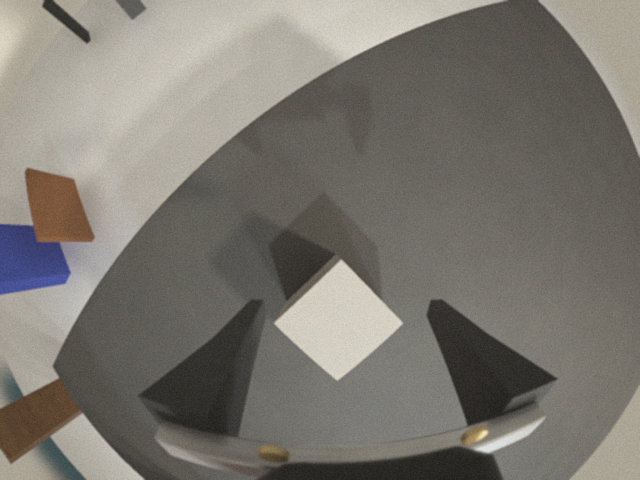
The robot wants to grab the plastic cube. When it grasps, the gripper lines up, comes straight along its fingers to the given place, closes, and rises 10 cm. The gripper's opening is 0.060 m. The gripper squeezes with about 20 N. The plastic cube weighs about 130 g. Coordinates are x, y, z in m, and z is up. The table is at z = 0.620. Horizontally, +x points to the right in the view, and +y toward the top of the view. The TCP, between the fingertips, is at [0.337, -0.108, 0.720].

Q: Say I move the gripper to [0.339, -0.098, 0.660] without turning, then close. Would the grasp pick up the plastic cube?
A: No.

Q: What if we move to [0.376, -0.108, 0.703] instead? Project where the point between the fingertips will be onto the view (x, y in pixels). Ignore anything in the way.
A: [431, 295]

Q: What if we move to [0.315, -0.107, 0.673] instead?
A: [299, 282]

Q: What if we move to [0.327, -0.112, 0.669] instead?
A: [320, 290]

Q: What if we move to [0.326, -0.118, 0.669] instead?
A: [318, 301]
